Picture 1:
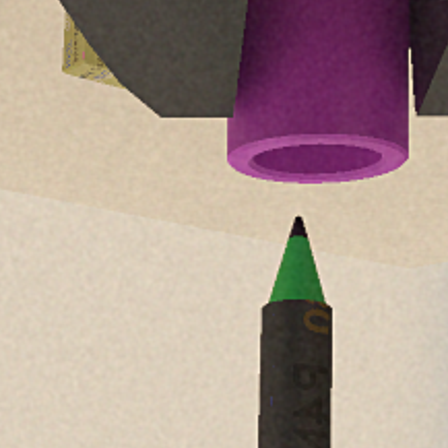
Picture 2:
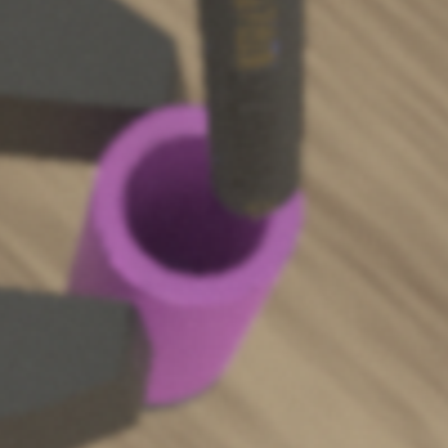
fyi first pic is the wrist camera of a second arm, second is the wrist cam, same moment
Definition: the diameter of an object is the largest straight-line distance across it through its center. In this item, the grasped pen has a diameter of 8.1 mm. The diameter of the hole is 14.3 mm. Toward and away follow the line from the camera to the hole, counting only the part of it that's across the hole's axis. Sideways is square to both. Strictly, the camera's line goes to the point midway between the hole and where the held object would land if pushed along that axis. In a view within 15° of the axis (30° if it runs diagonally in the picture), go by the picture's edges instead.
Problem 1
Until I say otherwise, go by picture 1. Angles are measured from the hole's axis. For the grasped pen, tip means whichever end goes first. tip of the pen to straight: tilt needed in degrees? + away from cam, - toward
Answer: -9°

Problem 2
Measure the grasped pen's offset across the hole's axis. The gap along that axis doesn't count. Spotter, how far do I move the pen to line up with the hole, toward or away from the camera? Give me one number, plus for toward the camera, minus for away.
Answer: +5 mm

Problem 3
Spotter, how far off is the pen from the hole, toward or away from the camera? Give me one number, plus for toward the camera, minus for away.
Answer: -5 mm

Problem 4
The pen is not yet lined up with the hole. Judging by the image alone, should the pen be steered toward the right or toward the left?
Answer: Toward the right

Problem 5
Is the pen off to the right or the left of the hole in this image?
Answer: The left
